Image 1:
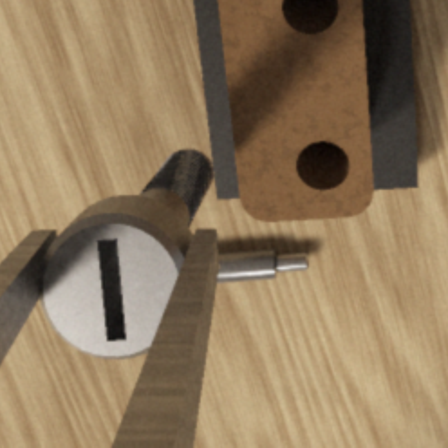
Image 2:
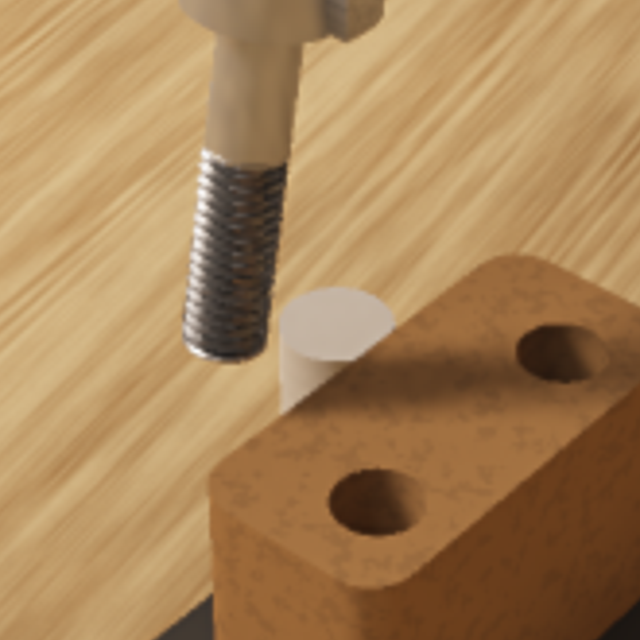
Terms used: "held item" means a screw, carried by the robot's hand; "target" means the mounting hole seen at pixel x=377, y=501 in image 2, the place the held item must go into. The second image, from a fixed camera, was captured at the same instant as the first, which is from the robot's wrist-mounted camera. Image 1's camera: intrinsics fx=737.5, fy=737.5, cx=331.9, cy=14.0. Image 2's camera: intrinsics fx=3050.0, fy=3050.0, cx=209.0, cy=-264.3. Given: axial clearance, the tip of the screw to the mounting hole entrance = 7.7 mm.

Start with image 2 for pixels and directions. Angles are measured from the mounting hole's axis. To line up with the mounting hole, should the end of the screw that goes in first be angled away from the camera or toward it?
away
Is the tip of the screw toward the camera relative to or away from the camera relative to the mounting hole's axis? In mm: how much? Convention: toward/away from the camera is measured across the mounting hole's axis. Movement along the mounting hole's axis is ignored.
Away, 23.7 mm
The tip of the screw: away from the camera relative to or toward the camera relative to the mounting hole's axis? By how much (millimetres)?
Away, 23.7 mm
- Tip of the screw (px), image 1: [188, 172]
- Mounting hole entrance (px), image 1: [322, 165]
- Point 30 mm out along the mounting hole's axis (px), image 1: [320, 231]
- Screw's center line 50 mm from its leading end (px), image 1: [131, 260]
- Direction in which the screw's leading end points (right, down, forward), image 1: [-0.01, -0.07, 1.00]
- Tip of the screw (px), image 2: [223, 342]
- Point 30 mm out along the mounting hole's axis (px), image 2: [375, 318]
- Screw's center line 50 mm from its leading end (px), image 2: [263, 13]
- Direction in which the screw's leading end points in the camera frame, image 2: [-0.10, 0.93, 0.36]
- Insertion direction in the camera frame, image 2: [0.04, 0.88, 0.46]
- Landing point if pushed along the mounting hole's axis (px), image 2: [225, 386]
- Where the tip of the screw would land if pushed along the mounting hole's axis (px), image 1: [195, 158]
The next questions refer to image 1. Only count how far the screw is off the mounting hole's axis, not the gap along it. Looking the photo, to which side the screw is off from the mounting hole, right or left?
Left
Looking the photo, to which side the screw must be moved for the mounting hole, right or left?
Right
